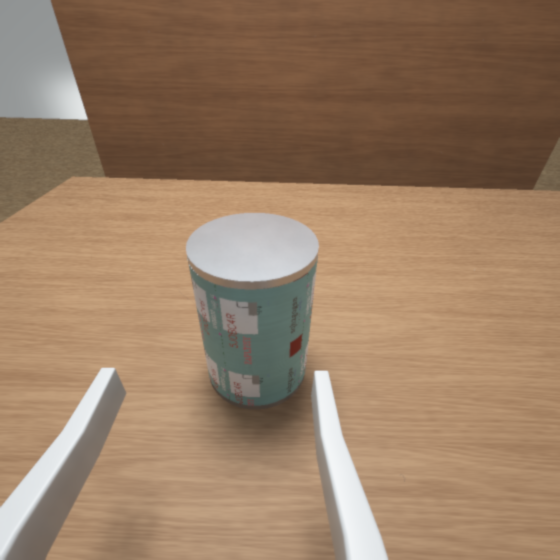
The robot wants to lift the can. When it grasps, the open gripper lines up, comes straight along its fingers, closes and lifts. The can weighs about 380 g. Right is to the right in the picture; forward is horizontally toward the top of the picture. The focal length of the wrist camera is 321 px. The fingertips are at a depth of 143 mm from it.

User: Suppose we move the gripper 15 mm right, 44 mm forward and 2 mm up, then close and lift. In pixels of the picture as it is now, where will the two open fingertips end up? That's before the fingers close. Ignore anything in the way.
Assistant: [180, 310] and [334, 313]

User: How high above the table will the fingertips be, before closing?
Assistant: 82 mm

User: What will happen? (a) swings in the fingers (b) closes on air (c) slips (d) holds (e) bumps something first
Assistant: c

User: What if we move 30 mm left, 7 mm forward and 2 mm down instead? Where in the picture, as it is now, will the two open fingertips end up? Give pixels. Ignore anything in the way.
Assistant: [63, 370] and [247, 372]

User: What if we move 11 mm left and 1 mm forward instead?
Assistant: [97, 379] and [288, 382]
